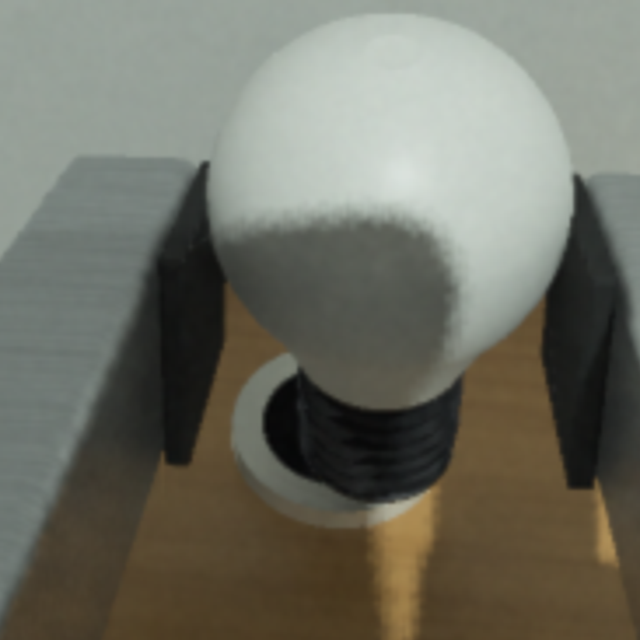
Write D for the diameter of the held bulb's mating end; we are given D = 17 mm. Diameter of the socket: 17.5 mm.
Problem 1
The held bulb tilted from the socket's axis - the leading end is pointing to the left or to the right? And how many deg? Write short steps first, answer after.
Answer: Leading end at (377, 441)
50 mm back along its center line: (392, 74)
If it were straight, that would be at (425, 59)
The difference has a component of 31.3 px to the left
At about 12.48 px/mm, that's 31.3 / 12.48 = 2.5 mm
Its rear end leans asin(2.5 / 50) = 3° that way, so its leading end points to the right
So: Right, 3 degrees
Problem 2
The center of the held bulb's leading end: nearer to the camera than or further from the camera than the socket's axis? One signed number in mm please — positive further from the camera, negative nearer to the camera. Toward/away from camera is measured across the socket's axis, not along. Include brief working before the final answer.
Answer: Leading end at (377, 441), socket at (338, 423)
Gap along the axis ≈ 4.3 mm
Pushed straight in, it lands at (374, 465)
Its miss has a component of 38.0 px nearer to the camera
Scale that way ≈ 7.15 px/mm
Offset = 38.0 / 7.15 = 5.3 mm
So: -5.3
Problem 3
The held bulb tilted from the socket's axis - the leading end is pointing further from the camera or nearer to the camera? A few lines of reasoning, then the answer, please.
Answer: If it were straight, the held bulb would be seen about 38° from end-on
It's seen about 36° from end-on
Its rear end leans 38 - 36 = 2° nearer to the camera, so its leading end points further from the camera
So: Further
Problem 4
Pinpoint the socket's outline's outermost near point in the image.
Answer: (331, 486)
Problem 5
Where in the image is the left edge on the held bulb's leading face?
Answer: (306, 435)
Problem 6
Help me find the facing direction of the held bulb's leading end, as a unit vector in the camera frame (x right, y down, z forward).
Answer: [0.04, 0.70, 0.71]
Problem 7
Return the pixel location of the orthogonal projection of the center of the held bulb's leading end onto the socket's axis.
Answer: (340, 398)
